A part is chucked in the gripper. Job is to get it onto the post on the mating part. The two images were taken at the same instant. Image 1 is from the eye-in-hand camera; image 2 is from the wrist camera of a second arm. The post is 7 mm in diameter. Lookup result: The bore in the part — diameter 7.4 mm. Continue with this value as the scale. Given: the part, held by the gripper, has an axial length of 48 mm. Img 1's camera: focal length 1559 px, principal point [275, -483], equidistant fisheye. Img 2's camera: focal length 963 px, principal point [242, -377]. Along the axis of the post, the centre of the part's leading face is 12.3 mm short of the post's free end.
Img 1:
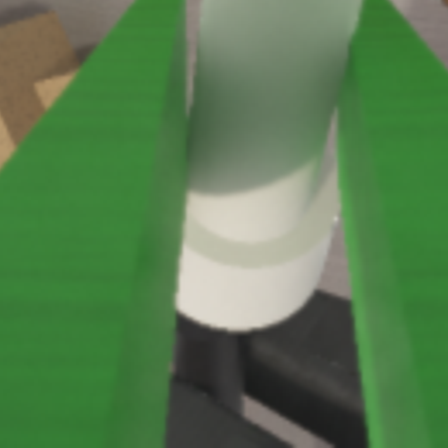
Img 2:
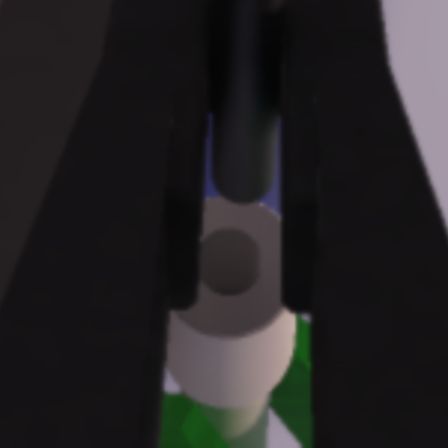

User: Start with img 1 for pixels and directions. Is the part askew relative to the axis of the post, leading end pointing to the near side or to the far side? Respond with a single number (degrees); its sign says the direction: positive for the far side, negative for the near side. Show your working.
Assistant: If it were straight, the part would be seen about 30° from end-on
It's seen about 27° from end-on
Its tail end leans 30 - 27 = 3° to the near side, so its leading end points to the far side
Answer: 3

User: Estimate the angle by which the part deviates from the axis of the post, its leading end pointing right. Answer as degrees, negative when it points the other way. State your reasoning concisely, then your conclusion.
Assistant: Leading end at [235, 252]
30 mm back along its center line: [268, 72]
If it were straight, that would be at [227, 53]
The difference has a component of 39.6 px right
At about 13.55 px/mm, that's 39.6 / 13.55 = 2.9 mm
Its tail end leans asin(2.9 / 30) = 6° that way, so its leading end points left
Answer: -6

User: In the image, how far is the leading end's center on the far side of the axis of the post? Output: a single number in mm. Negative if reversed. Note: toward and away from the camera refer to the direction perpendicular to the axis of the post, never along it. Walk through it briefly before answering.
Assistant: Img 1: leading end at [235, 252], post at [203, 309]
Img 2: leading end at [229, 260], post at [242, 170]
Let g be the gap along the axis, d the offset away from img 1's camera, and s the offset to the right in img 1
s ≈ 3.2 mm
In img 1 it looks 5.0 mm out along the axis: 0.47 g + 0.88 d - 0.02 s = 5.0
In img 2 it looks 8.7 mm out along the axis: 0.49 g - 0.52 d + 0.7 s = 8.7
Solving: g = 12.3 mm, d = -0.8 mm
Answer: -0.8
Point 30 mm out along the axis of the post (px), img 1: [190, 138]
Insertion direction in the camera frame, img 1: [0.00, 0.84, 0.55]
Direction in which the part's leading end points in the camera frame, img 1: [-0.10, 0.80, 0.59]
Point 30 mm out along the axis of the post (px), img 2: [239, 309]
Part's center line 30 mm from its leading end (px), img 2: [224, 416]
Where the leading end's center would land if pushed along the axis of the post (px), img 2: [229, 199]
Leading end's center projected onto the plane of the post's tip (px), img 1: [237, 314]

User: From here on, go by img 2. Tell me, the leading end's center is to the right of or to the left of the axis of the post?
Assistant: Left
